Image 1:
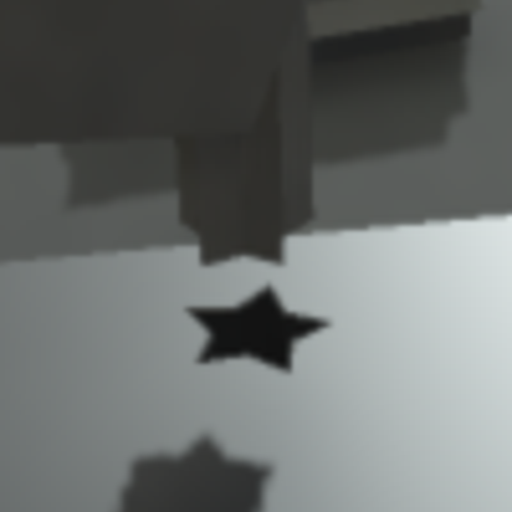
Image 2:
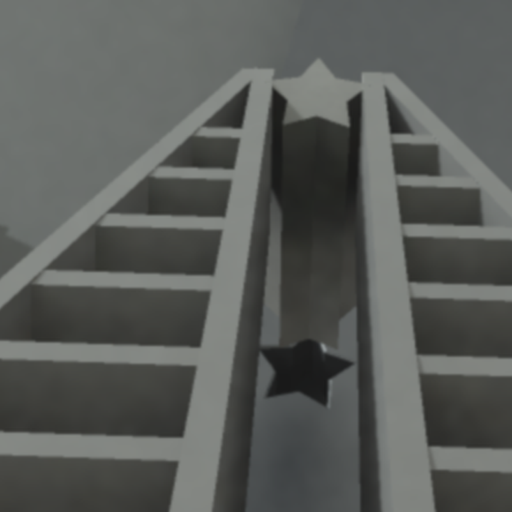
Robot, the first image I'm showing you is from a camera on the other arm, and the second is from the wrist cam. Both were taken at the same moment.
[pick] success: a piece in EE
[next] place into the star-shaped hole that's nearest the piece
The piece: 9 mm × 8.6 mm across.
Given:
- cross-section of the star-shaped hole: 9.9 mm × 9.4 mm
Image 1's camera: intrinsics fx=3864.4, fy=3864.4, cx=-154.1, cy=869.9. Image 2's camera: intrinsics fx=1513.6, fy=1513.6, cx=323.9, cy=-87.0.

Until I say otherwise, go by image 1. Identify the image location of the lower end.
(245, 233)
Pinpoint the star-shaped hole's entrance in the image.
(254, 330)
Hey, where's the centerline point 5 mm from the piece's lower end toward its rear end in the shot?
(243, 170)
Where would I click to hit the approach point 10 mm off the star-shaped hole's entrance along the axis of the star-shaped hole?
(254, 207)
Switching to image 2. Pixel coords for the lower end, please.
(309, 316)
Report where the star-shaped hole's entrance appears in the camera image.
(304, 367)
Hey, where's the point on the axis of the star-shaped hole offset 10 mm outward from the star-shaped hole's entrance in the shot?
(306, 299)
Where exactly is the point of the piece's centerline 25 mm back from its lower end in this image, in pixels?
(316, 129)
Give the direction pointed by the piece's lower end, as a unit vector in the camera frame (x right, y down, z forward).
[-0.03, 0.81, 0.59]
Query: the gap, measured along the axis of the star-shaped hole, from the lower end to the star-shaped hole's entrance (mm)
8 mm
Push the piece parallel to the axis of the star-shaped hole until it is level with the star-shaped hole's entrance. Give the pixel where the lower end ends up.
(308, 372)
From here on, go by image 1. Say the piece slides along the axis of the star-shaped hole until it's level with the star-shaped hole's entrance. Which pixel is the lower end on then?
(246, 335)
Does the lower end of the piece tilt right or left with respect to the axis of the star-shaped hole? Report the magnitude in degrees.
Right, 2°
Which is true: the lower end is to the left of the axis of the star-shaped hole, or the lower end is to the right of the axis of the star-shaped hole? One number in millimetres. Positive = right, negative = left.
-1
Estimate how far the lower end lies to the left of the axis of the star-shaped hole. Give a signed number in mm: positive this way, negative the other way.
+1
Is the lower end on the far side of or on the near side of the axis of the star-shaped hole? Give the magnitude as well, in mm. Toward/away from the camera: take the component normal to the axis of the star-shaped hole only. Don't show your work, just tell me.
Near side, 1 mm
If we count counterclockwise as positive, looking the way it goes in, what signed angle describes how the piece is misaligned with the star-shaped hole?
8°
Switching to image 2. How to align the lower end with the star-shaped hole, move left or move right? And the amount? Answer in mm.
0 mm
